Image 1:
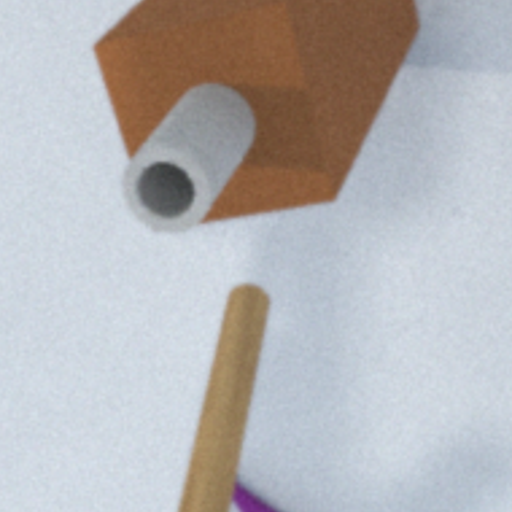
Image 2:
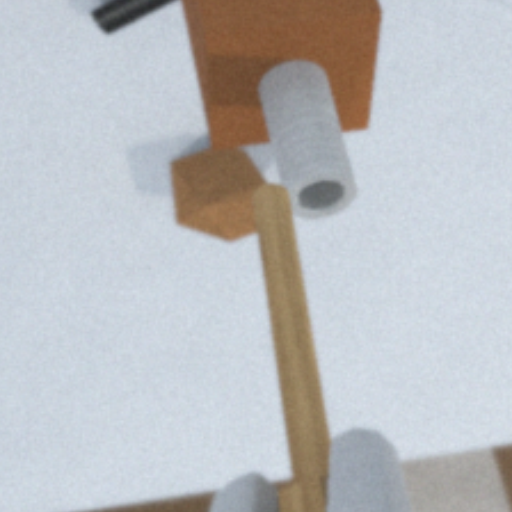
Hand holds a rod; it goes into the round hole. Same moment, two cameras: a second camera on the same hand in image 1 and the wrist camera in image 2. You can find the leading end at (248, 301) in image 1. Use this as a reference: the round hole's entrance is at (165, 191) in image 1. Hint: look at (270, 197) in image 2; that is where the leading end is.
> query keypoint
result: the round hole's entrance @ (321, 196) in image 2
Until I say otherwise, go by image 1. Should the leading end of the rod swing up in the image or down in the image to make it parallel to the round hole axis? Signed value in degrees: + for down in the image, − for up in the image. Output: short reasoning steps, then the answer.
Leading end at (248, 301)
30 mm back along its center line: (208, 489)
If it were straight, that would be at (168, 450)
The difference has a component of 36.3 px down in the image
At about 8.87 px/mm, that's 36.3 / 8.87 = 4.1 mm
Its rear end leans asin(4.1 / 30) = 8° that way, so its leading end points up in the image
=> +8
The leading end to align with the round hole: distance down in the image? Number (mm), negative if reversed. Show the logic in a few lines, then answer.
Leading end at (248, 301), round hole at (165, 191)
Gap along the axis ≈ 7.2 mm
Pushed straight in, it lands at (264, 272)
Its miss has a component of 69.0 px down in the image
Scale that way ≈ 8.2 px/mm
Offset = 69.0 / 8.2 = 8.4 mm
=> -8.4
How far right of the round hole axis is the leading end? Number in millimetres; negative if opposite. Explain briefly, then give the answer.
Leading end at (248, 301), round hole at (165, 191)
Gap along the axis ≈ 7.2 mm
Pushed straight in, it lands at (264, 272)
Its miss has a component of 99.9 px right
Scale that way ≈ 8.69 px/mm
Offset = 99.9 / 8.69 = 11.5 mm
=> +11.5
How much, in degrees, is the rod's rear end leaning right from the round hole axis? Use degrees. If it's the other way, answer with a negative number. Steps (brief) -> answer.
Leading end at (248, 301)
30 mm back along its center line: (208, 489)
If it were straight, that would be at (168, 450)
The difference has a component of 37.9 px right
At about 10.52 px/mm, that's 37.9 / 10.52 = 3.6 mm
Its rear end leans asin(3.6 / 30) = 7° that way, so its leading end points left
=> +7
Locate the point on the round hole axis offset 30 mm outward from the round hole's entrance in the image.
(72, 316)
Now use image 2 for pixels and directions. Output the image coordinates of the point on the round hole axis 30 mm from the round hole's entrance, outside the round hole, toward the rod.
(369, 384)
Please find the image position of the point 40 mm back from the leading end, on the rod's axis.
(311, 457)
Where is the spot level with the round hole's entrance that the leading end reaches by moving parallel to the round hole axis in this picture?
(260, 152)
